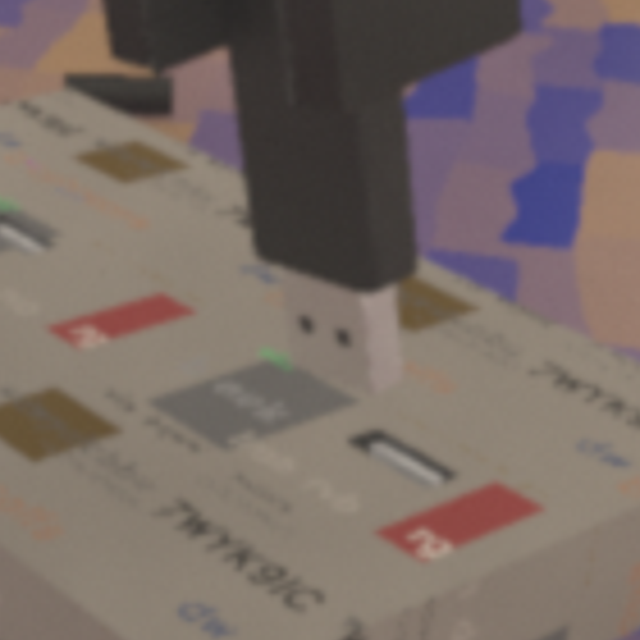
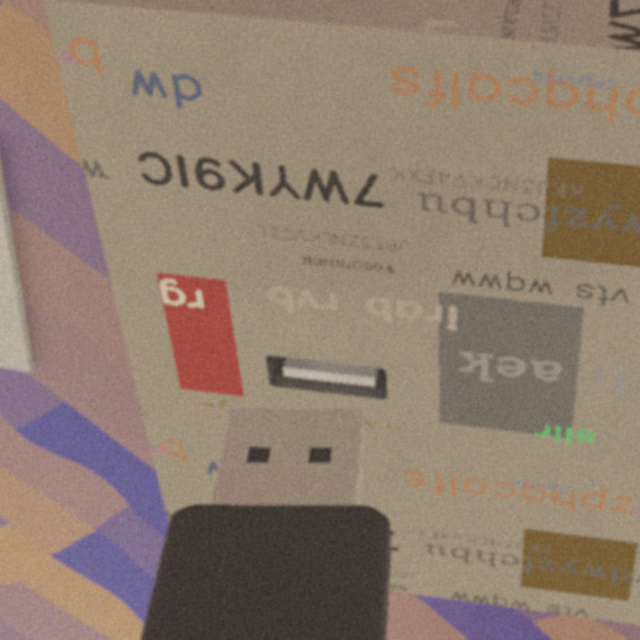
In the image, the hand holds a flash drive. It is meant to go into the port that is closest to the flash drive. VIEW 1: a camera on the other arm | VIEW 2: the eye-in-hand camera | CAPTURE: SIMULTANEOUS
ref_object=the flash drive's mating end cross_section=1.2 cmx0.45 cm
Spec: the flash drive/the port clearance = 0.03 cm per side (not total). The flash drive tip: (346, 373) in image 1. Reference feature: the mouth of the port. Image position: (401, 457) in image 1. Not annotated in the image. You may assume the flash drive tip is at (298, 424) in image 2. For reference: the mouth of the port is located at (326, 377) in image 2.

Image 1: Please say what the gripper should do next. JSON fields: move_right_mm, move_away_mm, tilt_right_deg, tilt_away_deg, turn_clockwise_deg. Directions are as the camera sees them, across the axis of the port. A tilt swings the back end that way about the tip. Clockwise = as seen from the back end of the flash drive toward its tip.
{"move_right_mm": 6.6, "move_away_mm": 6.2, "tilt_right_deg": 11, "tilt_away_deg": 1, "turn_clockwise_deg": 1}
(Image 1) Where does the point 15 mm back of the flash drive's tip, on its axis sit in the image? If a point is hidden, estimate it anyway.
(331, 237)
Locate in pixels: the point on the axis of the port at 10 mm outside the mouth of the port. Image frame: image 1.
(412, 374)
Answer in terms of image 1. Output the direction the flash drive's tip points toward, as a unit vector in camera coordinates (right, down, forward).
[0.15, 0.86, 0.49]
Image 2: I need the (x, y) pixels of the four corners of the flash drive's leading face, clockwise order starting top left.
(230, 406), (363, 406), (365, 442), (234, 441)
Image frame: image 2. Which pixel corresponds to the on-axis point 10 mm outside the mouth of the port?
(304, 460)
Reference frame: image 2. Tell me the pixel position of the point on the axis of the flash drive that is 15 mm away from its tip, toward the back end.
(277, 563)
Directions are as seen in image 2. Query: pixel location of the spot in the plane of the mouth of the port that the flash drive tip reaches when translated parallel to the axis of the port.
(328, 319)
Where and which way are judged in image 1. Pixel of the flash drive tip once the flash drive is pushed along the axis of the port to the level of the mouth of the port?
(335, 479)
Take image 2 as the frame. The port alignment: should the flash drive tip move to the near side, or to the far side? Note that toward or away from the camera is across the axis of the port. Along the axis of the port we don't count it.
far side
